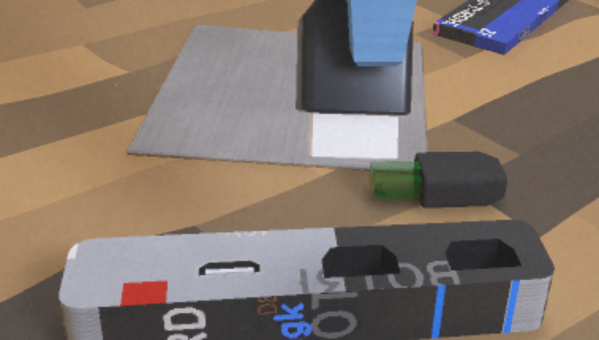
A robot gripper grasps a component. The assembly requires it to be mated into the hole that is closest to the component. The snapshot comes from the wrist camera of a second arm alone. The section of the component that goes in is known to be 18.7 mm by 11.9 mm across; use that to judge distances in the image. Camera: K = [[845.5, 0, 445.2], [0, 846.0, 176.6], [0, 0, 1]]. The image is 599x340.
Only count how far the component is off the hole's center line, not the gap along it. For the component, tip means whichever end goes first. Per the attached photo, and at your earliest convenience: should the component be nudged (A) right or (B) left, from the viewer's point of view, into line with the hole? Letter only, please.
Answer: A

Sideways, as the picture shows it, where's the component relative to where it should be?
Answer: Too far left

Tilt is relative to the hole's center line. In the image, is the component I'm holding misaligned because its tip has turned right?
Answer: Yes

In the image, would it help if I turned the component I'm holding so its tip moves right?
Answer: No

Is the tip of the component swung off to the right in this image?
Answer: Yes.

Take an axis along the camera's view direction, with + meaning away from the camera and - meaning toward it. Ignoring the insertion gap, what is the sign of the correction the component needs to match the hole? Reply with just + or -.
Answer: +

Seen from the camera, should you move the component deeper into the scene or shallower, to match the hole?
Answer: Deeper

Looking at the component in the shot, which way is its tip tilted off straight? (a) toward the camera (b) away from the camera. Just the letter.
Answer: a

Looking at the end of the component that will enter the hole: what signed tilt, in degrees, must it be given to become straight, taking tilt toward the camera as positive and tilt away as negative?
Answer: -28°
